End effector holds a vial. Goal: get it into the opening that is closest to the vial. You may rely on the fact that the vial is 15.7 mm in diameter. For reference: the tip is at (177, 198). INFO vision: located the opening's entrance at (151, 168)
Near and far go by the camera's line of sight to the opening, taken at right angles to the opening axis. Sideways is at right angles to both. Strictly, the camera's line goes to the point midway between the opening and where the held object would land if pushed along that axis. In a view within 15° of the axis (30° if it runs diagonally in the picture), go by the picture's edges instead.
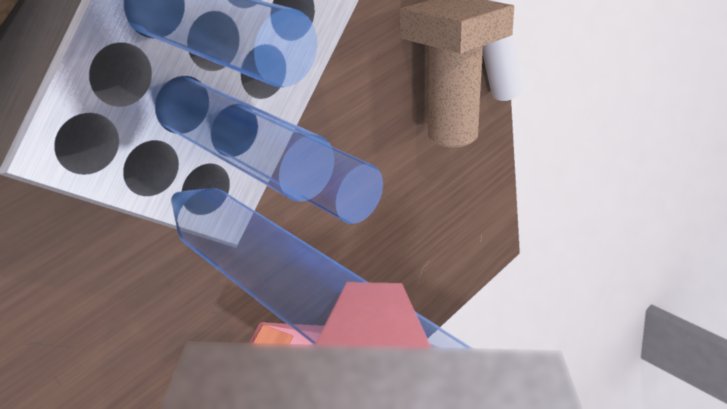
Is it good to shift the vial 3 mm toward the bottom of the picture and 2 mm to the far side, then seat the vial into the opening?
No. That move goes the wrong way. Move the vial 3 mm toward the top of the picture and 2 mm to the far side. Then guide it straight in.
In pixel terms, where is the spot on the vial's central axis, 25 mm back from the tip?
(230, 235)
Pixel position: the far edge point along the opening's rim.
(172, 183)
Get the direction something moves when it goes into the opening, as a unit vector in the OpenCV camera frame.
[-0.67, -0.35, 0.65]
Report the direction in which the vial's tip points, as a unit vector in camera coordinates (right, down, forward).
[-0.67, -0.35, 0.65]
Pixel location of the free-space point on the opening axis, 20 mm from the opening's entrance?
(187, 192)
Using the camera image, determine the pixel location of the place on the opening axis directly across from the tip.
(190, 194)
